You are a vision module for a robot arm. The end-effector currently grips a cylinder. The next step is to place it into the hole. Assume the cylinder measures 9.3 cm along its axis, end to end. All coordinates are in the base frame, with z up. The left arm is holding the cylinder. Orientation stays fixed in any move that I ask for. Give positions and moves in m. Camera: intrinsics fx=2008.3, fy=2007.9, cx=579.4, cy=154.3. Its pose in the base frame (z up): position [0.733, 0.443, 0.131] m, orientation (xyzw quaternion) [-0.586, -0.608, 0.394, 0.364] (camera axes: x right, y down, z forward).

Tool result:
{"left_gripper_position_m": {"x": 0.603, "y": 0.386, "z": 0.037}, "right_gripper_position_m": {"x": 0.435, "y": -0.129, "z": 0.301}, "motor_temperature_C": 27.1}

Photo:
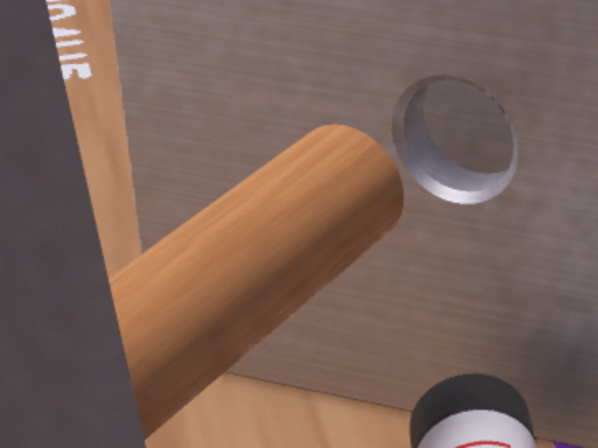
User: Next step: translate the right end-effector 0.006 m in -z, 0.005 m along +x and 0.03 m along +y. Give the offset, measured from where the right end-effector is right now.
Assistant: {"x": 0.005, "y": 0.030, "z": -0.006}
